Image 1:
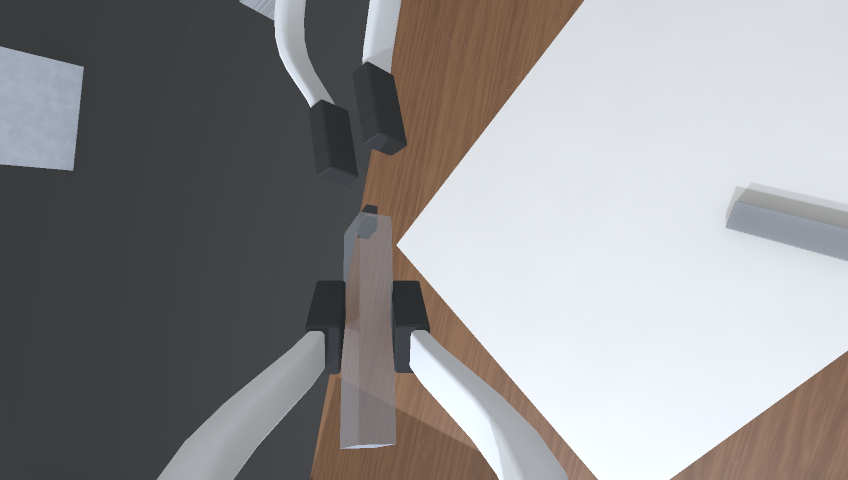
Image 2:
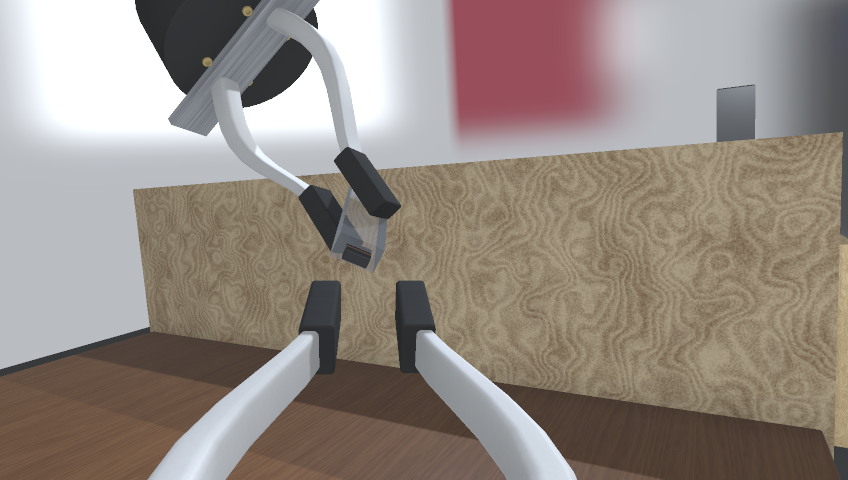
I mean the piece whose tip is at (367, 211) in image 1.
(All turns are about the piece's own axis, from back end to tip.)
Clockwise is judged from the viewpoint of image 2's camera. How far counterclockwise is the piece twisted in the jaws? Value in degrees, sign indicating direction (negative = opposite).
18.8
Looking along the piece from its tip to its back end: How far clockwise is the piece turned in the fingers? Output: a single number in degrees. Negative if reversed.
-18.8
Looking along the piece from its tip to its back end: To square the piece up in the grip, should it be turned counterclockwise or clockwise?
Clockwise
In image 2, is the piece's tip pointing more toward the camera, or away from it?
Toward
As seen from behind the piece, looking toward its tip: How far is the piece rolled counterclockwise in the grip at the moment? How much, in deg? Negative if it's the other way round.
-18.8
